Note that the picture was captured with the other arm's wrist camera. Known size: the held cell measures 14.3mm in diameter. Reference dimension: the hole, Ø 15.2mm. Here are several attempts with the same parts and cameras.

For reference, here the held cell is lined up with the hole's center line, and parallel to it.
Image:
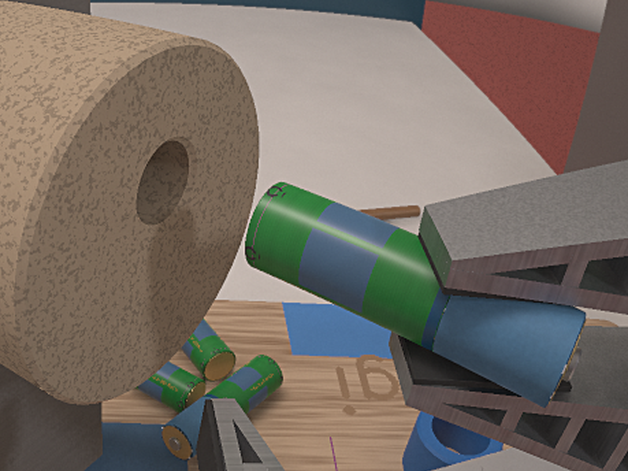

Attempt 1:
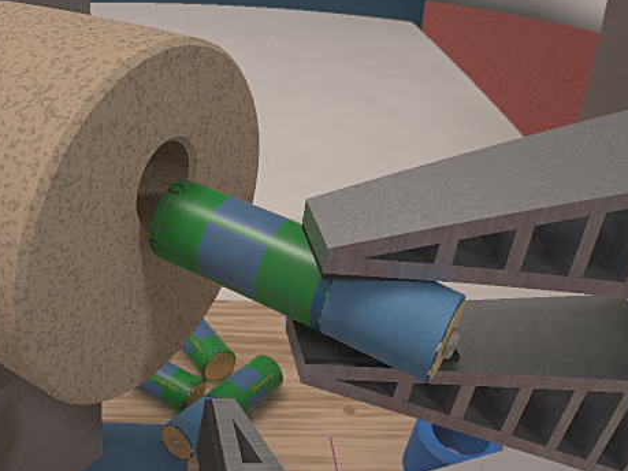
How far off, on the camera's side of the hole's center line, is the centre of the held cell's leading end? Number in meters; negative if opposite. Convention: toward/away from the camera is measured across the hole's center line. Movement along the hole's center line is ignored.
-0.0023

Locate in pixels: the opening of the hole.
[168, 185]

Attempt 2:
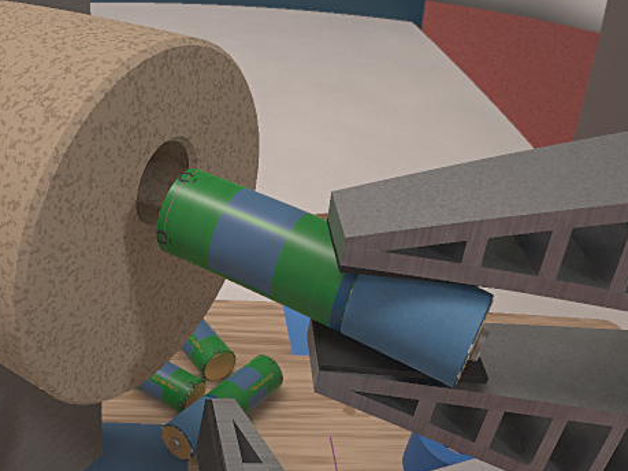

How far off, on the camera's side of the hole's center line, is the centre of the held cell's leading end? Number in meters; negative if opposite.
0.0044

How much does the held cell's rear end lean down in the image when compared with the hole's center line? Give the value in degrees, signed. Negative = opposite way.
0

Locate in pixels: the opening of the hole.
[168, 185]

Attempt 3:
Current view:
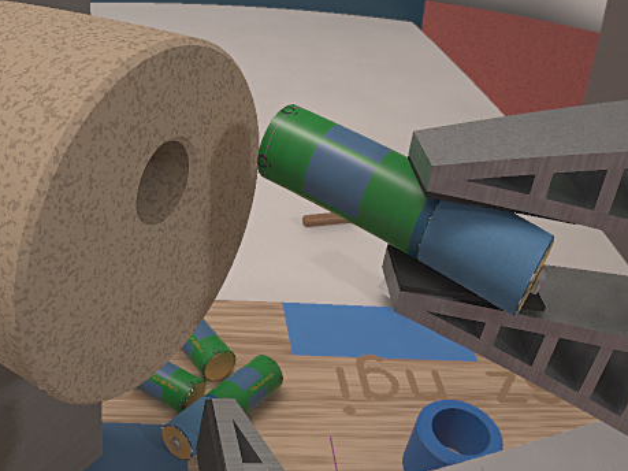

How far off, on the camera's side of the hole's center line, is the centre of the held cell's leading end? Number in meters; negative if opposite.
-0.0139

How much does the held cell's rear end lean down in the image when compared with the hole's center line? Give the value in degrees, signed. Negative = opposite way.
6

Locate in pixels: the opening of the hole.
[168, 185]

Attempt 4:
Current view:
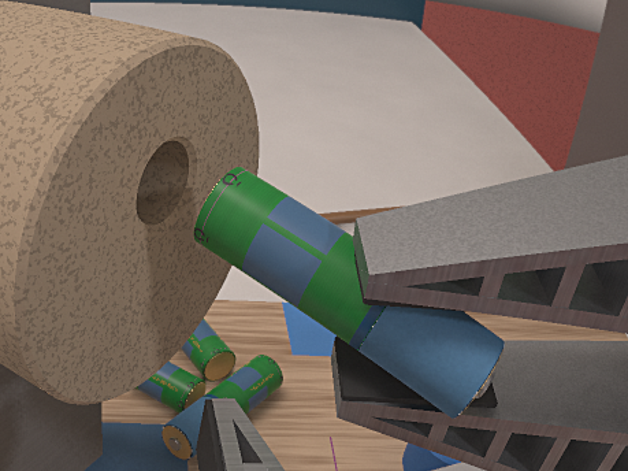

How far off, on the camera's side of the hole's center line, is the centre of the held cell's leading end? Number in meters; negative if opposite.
-0.0001

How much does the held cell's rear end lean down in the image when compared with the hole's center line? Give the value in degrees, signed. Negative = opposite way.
10

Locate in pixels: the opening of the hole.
[168, 185]
